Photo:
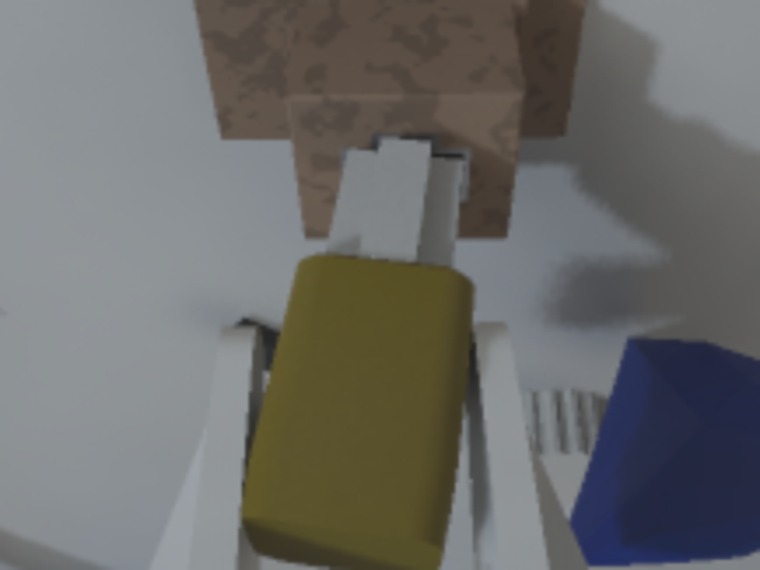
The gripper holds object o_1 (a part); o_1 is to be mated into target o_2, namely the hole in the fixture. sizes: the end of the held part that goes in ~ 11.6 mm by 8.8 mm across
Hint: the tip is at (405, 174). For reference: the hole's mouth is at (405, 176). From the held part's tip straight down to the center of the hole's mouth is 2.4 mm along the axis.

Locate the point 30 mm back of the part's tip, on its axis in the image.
(360, 443)
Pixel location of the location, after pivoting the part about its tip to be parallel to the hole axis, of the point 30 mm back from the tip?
(404, 442)
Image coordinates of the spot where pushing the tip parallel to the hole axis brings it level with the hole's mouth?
(405, 157)
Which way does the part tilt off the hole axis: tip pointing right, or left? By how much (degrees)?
right, 7°
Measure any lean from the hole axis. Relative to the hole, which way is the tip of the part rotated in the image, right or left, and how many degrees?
Right, 7 degrees
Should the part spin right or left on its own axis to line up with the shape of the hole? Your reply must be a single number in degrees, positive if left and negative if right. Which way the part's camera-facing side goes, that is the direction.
2
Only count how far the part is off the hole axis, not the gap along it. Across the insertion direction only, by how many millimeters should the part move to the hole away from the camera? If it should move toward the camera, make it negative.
+3.0 mm
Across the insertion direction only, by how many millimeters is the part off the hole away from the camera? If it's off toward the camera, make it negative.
-3.0 mm
